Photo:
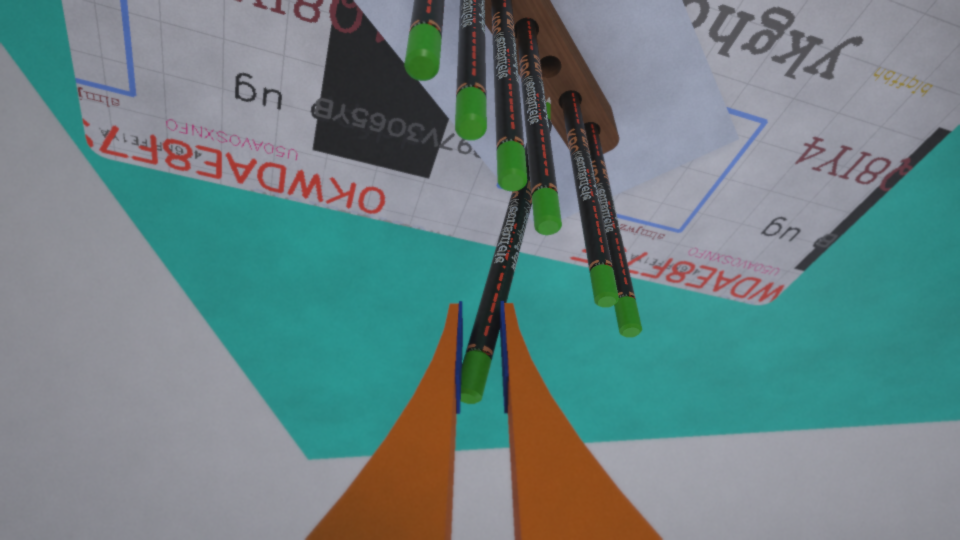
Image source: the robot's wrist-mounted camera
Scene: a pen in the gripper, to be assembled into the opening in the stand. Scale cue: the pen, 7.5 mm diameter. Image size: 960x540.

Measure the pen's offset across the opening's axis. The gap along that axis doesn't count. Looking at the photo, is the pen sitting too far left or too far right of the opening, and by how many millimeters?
Too far left, 1.8 mm
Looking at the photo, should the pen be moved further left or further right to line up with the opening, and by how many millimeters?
Further right, 1.8 mm
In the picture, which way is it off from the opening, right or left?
left
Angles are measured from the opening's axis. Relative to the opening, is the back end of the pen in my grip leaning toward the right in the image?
No
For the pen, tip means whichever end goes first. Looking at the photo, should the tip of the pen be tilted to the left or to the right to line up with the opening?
To the left.
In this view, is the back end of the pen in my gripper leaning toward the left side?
Yes
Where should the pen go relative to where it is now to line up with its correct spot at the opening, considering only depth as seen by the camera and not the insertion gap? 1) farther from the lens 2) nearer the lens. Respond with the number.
2
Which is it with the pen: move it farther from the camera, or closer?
Move it closer to the camera, 1.3 mm.
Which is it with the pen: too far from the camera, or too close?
Too far from the camera, 1.3 mm.
